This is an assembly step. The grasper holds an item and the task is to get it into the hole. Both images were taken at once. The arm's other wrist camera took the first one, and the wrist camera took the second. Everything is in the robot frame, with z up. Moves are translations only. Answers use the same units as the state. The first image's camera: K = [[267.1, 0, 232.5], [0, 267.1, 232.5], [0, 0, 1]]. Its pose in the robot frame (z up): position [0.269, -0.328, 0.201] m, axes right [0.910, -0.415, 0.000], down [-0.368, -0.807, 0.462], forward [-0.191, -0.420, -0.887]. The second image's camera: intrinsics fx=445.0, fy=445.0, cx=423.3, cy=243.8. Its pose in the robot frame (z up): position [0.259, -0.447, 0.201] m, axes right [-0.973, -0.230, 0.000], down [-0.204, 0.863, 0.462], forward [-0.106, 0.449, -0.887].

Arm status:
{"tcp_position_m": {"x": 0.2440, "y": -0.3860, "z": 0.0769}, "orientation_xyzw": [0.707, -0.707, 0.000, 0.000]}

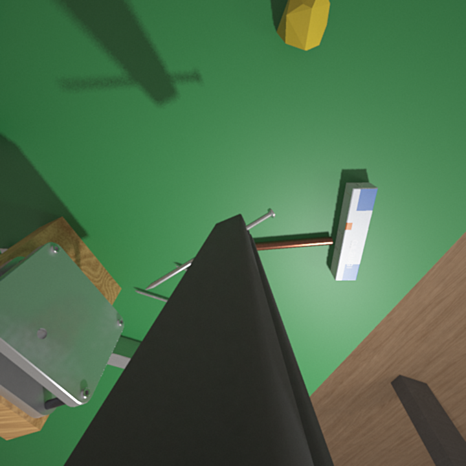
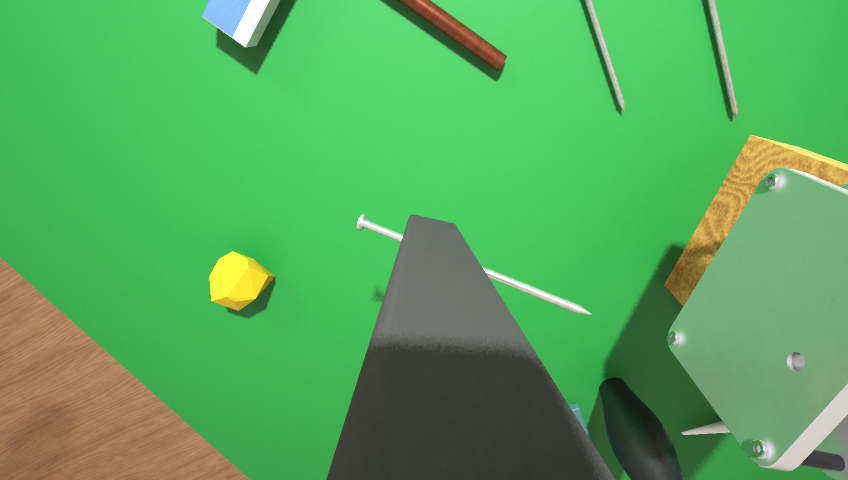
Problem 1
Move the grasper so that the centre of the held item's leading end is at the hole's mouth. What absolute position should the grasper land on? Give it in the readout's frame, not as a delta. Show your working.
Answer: Now at {"x": 0.2440, "y": -0.3860, "z": 0.0769}
Move by {"x": -0.0607, "y": -0.0002, "z": 0.0035}
x: 0.2440 - 0.0607 = 0.1833
y: -0.3860 - 0.0002 = -0.3862
z: 0.0769 + 0.0035 = 0.0804
So: {"x": 0.1833, "y": -0.3862, "z": 0.0804}

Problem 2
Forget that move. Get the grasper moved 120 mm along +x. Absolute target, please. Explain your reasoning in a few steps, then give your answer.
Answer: Now at {"x": 0.2440, "y": -0.3860, "z": 0.0769}
Move by {"x": 0.1200, "y": 0.0000, "z": 0.0000}
x: 0.2440 + 0.1200 = 0.3640
y: -0.3860 + 0.0000 = -0.3860
z: 0.0769 + 0.0000 = 0.0769
So: {"x": 0.3640, "y": -0.3860, "z": 0.0769}
